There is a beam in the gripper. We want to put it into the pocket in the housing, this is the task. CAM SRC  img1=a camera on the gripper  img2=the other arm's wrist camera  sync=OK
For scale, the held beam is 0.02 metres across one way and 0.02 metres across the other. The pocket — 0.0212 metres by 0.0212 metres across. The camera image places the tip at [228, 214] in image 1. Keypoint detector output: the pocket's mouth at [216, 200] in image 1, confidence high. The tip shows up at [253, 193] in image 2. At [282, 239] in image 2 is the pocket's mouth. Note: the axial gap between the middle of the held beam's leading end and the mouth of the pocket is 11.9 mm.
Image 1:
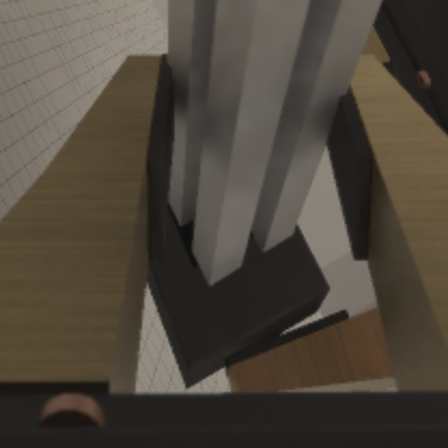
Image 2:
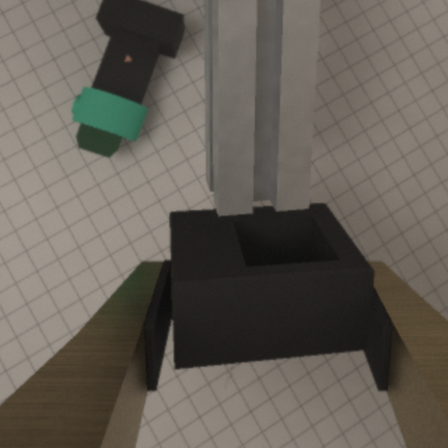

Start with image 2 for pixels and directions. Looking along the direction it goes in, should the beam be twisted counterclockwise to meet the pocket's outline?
No.
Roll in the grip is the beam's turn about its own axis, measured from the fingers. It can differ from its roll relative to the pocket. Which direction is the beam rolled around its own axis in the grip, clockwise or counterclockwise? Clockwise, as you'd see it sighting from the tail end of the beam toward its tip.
counterclockwise
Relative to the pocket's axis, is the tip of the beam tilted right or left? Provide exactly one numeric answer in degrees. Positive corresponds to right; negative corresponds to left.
0
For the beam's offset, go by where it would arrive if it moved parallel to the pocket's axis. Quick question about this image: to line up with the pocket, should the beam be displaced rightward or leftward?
It should be displaced rightward.
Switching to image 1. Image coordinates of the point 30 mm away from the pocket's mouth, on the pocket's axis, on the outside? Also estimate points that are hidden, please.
[223, 147]
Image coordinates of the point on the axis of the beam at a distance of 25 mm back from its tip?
[236, 169]
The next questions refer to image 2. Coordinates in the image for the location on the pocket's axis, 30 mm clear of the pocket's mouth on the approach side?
[287, 119]
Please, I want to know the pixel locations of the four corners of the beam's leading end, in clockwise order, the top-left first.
[205, 179], [283, 174], [308, 208], [218, 216]
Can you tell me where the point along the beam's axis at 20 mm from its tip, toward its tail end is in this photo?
[255, 110]
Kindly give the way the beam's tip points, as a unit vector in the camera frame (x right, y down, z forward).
[-0.01, 0.96, 0.29]
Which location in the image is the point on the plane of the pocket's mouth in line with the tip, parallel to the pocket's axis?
[253, 238]
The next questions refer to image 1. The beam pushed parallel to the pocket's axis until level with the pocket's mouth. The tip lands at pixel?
[224, 232]
